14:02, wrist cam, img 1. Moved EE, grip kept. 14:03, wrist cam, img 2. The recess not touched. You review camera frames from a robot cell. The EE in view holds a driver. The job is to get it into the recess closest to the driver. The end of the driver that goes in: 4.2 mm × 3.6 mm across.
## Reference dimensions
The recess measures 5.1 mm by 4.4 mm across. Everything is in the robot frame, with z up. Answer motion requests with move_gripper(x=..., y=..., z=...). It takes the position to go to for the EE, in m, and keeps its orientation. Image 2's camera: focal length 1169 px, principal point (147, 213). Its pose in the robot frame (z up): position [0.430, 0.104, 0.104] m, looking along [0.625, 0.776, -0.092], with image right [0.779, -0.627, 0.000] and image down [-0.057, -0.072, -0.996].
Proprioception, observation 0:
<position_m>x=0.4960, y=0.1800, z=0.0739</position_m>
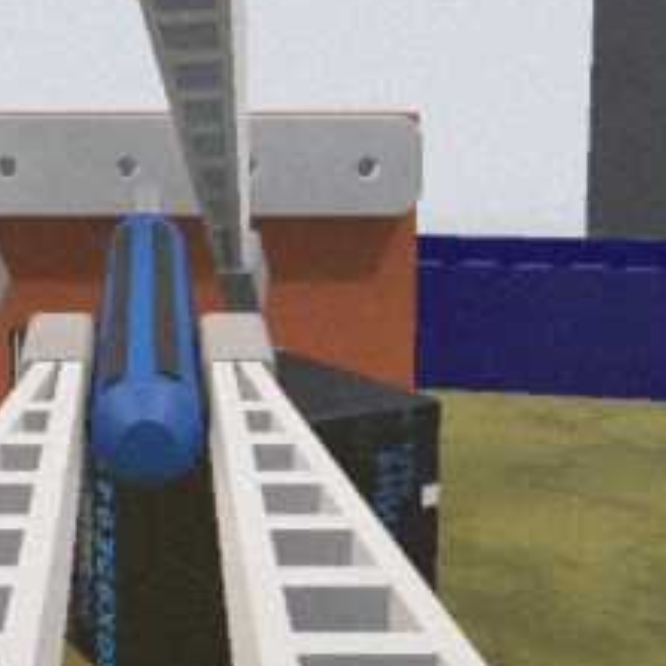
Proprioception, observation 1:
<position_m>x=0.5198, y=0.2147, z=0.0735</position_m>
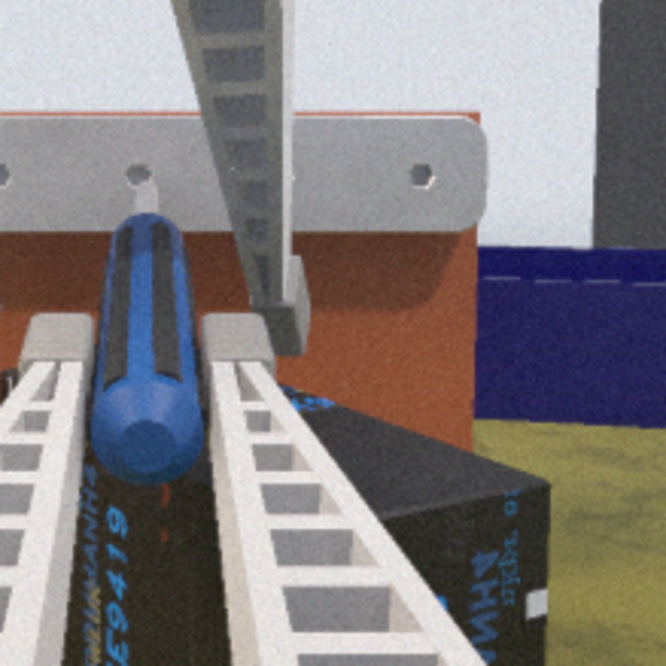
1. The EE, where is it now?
x=0.5198, y=0.2147, z=0.0735

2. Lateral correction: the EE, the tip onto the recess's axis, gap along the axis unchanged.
move_gripper(x=0.5185, y=0.2158, z=0.0757)

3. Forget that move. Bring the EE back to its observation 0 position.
move_gripper(x=0.4960, y=0.1800, z=0.0739)
